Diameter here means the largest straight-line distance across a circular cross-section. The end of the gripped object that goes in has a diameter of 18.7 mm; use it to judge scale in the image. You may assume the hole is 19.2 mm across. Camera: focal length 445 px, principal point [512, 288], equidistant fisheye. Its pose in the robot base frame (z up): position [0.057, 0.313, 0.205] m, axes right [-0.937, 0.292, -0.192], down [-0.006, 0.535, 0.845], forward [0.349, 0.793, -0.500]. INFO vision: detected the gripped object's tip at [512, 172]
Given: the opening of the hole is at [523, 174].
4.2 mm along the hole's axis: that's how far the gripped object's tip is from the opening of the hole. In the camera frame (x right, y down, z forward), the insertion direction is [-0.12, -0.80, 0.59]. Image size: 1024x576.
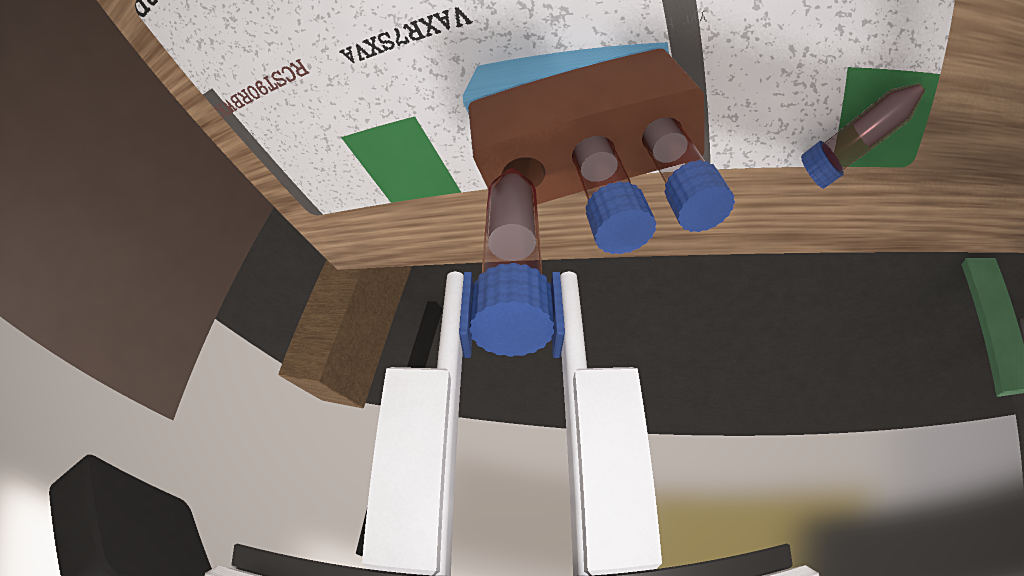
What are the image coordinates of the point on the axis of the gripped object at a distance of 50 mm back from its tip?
[512, 249]
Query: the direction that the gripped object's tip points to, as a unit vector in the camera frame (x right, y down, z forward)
[0.00, -0.71, 0.71]
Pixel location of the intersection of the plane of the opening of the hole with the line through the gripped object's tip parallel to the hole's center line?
[510, 166]
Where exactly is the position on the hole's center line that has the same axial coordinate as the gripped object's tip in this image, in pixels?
[524, 181]
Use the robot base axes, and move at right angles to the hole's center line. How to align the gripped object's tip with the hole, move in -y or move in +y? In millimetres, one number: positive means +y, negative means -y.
6.5
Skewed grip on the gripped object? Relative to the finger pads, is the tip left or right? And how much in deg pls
0.0°
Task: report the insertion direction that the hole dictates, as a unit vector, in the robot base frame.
[0.33, 0.00, -0.95]
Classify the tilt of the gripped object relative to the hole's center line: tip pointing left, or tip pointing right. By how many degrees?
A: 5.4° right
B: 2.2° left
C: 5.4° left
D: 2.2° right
A
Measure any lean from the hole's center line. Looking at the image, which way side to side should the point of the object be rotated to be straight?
Left
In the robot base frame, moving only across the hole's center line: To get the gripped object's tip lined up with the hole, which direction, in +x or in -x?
-x
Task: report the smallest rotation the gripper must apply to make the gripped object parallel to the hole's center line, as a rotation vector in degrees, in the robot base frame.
[-10, -4, -3]
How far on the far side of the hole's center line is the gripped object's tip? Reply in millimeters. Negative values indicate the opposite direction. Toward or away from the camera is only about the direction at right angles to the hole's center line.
-6.0
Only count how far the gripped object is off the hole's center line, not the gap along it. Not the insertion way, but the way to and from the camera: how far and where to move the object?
6.0 mm farther from the camera
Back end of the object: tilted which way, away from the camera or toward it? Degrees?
Toward the camera, 10.1°
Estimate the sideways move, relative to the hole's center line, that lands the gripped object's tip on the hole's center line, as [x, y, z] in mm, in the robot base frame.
[-3.5, 6.5, -1.2]
